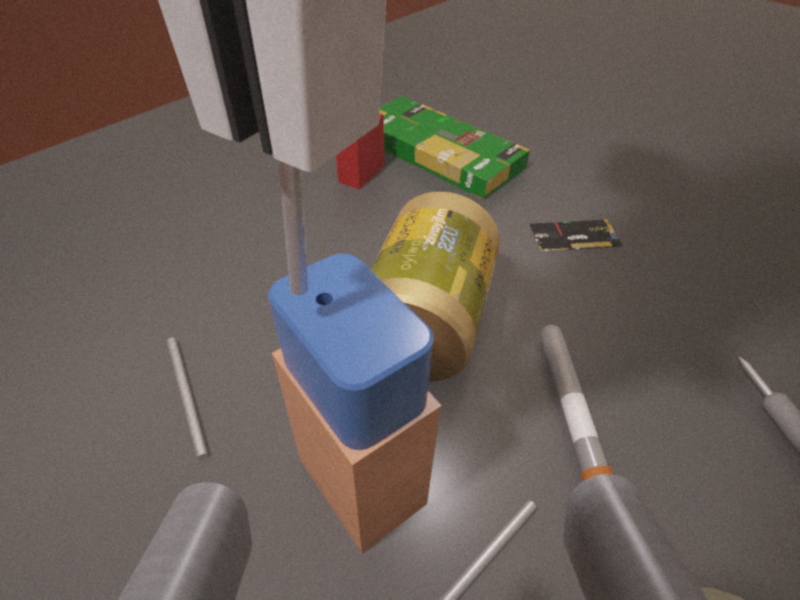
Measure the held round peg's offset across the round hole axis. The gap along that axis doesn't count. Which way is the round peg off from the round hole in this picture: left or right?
left
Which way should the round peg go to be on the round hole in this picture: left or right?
right
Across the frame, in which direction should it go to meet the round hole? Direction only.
right
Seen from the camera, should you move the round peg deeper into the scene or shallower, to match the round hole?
Deeper
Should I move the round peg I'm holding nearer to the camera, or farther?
I should move it farther.
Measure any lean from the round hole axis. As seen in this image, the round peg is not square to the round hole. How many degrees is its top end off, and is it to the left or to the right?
4 degrees, to the right
